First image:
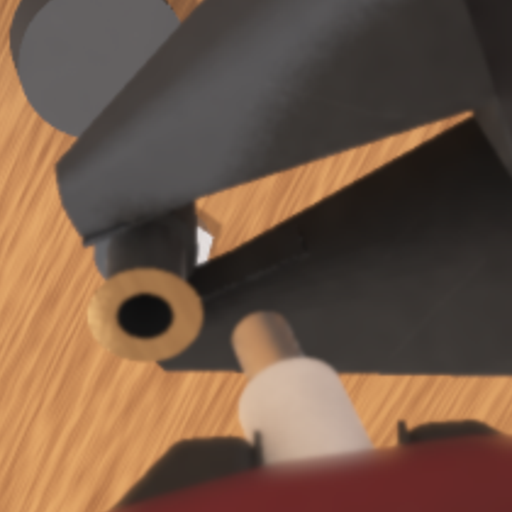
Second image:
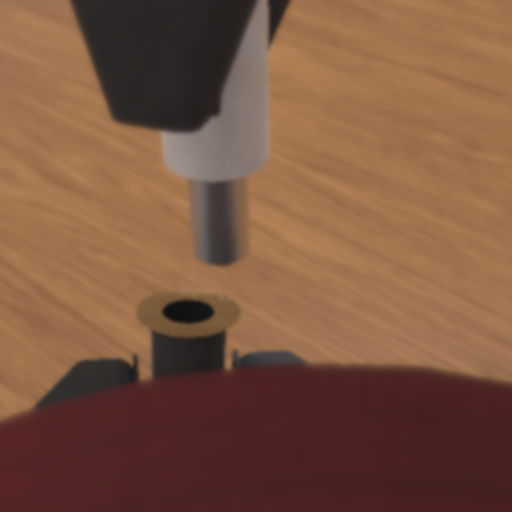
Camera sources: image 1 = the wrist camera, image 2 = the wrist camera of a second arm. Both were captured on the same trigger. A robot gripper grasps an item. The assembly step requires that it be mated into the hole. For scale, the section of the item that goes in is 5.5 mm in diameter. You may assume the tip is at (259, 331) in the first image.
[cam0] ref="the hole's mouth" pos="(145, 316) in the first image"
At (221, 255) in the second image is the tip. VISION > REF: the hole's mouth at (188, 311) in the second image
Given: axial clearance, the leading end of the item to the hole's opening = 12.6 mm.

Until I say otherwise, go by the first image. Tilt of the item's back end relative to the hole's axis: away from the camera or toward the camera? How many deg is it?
0 degrees
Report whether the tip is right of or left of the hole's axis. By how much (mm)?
11 mm right
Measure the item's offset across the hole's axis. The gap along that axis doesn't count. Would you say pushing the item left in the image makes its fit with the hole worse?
No
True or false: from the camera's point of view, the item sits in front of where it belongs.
True
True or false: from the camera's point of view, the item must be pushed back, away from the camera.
True
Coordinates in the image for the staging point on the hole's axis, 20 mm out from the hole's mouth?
(143, 442)
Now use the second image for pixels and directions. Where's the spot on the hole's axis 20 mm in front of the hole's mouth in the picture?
(188, 140)
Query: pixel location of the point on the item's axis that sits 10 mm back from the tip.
(216, 163)
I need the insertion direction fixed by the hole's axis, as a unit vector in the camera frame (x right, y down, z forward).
[0.01, 0.92, 0.39]
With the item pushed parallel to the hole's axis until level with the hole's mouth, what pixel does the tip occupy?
(219, 369)
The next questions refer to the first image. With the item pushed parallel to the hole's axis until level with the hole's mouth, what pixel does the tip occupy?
(251, 258)
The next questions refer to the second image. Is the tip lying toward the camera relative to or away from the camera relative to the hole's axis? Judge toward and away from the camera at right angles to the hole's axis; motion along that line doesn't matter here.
toward
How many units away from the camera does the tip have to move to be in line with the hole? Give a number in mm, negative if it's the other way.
12
